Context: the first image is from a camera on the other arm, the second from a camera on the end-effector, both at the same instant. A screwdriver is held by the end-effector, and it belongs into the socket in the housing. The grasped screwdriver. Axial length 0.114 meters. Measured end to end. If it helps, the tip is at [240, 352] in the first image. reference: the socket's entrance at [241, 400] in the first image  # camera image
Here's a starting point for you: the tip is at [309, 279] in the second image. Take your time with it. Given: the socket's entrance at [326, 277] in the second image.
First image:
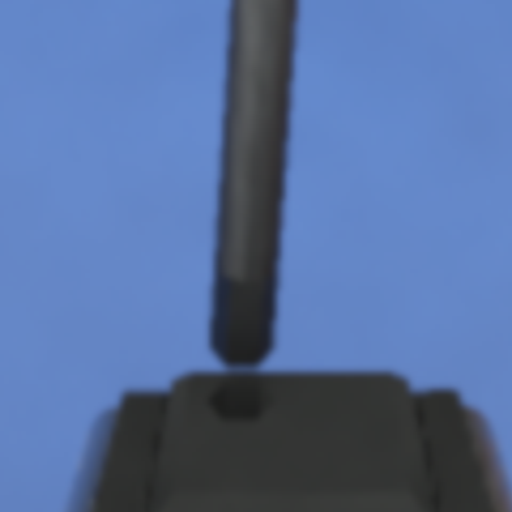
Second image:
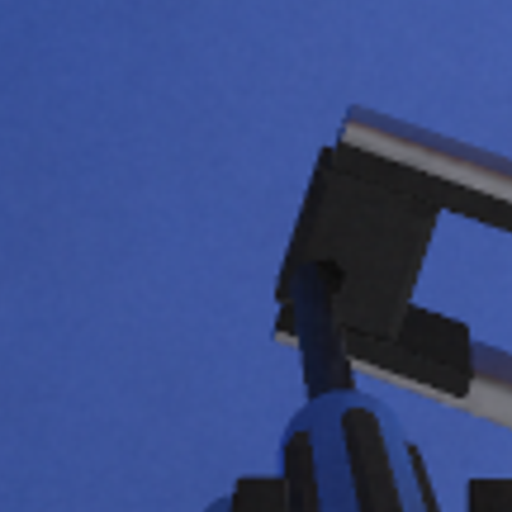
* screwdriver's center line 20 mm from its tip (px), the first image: [253, 169]
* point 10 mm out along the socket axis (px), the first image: [239, 303]
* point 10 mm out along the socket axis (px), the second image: [324, 298]
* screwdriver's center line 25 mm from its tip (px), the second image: [319, 330]
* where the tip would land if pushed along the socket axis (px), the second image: [310, 272]
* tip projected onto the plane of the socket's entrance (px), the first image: [241, 383]

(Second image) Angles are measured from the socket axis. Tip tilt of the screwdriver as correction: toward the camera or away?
As correction, the tip should be tilted 3° toward the camera.

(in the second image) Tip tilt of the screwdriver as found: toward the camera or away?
As found, the tip is tilted 3° away from the camera.

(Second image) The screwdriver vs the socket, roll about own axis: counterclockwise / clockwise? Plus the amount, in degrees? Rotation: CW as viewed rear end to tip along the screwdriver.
3 degrees counterclockwise

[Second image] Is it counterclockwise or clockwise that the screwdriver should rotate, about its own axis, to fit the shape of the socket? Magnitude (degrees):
3 degrees clockwise

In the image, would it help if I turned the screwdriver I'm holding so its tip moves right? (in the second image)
Yes

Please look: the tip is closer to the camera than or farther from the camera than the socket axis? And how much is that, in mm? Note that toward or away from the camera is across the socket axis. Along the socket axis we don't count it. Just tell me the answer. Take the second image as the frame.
0.6 mm closer
